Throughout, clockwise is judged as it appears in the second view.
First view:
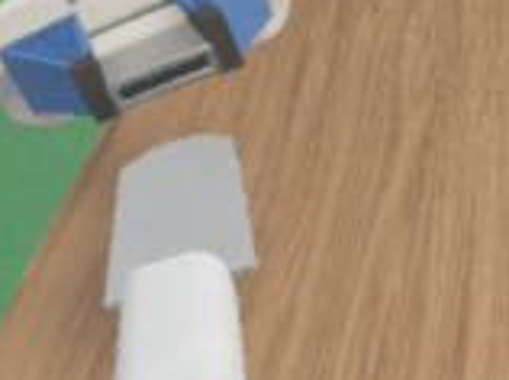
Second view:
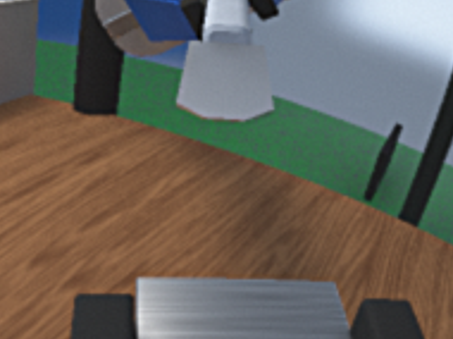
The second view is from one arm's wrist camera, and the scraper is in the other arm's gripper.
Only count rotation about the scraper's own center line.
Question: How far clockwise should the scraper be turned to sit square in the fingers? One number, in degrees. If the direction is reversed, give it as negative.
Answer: -27

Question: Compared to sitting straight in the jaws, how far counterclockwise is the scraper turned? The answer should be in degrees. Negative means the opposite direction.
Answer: -27
